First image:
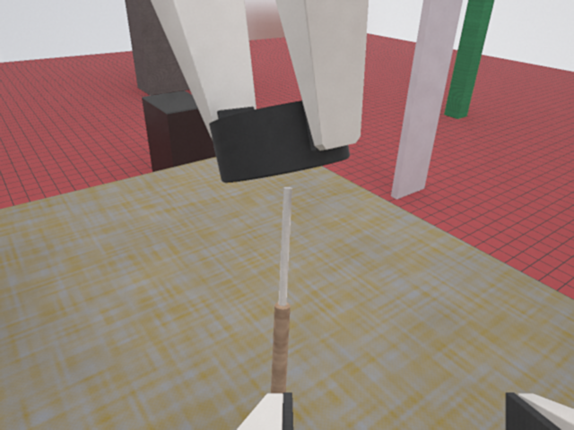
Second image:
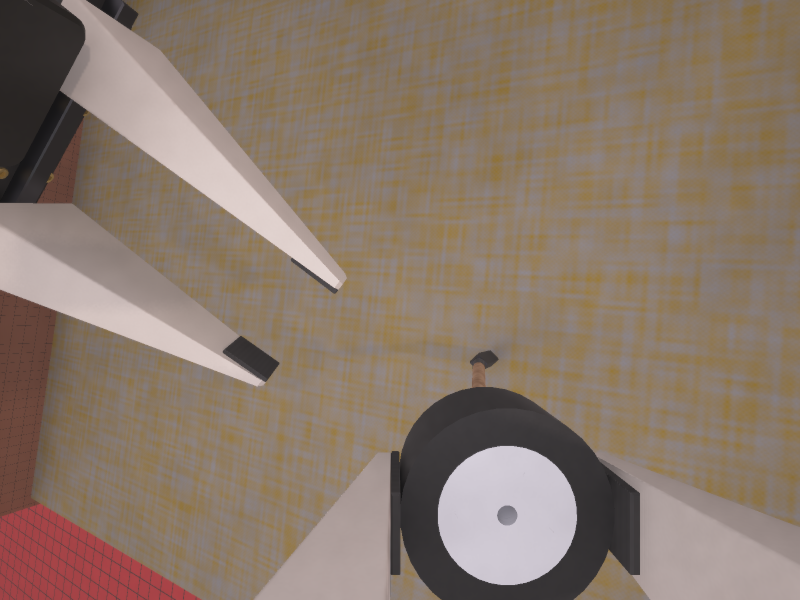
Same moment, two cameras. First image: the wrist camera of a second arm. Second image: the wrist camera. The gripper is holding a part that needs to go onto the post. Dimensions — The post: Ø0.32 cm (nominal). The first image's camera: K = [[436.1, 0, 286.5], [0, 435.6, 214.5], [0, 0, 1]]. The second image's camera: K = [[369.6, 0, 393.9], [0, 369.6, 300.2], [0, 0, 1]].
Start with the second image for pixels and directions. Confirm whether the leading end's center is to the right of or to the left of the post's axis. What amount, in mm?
right, 1.6 mm
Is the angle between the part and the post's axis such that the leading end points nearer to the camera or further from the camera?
further
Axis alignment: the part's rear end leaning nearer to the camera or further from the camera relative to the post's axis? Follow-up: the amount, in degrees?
nearer, 7 deg
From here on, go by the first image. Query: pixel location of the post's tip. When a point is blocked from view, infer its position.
x=287, y=187
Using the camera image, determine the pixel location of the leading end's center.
x=285, y=169
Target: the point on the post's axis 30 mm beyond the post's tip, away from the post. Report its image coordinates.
x=291, y=107
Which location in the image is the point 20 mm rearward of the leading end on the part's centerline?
x=275, y=117
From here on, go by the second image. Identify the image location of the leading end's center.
x=484, y=471
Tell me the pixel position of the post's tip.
x=478, y=458
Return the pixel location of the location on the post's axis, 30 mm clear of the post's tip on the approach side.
x=478, y=528
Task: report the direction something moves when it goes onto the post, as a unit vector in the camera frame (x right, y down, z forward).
[0.22, -0.12, 0.97]
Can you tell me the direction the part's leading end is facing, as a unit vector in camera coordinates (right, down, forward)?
[0.00, 0.00, 1.00]
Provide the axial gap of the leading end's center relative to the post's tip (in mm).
6.7 mm
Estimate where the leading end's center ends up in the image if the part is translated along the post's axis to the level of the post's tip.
x=483, y=458
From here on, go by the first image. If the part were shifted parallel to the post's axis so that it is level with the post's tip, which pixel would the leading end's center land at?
x=285, y=187
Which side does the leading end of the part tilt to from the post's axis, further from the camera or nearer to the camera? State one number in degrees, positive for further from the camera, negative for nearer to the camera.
-5
